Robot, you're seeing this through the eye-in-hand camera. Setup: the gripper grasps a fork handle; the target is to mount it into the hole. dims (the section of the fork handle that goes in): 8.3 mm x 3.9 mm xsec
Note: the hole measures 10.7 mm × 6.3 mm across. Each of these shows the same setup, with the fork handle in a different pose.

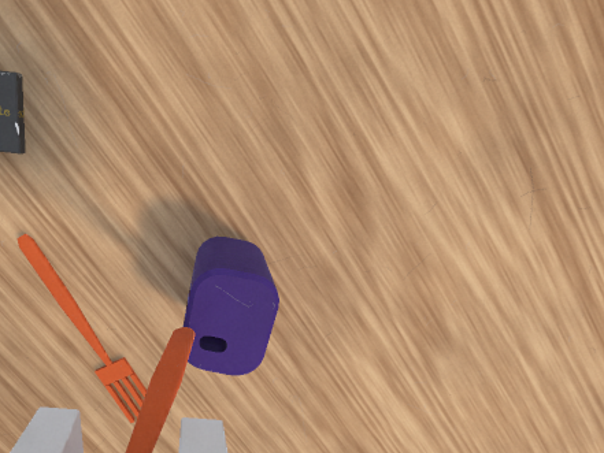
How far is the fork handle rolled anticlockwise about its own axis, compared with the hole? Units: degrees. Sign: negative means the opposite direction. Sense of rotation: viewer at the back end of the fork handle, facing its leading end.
14
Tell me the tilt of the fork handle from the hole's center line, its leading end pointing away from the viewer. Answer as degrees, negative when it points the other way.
10
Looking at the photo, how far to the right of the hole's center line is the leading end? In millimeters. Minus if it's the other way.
-10.8
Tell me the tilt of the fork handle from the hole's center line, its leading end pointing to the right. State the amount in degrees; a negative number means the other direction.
4
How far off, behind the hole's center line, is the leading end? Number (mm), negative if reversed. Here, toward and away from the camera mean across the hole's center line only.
-5.0

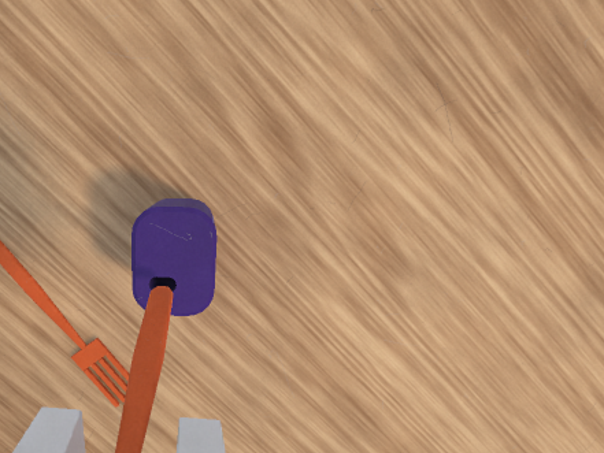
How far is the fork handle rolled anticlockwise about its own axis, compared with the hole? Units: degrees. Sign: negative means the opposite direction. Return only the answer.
-2
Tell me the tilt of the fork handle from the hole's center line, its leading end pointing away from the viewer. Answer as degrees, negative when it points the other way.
-9
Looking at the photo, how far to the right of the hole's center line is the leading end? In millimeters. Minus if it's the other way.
0.6
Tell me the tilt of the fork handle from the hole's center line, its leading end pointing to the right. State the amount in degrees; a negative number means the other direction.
-3
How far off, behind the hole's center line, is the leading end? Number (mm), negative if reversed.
-1.6
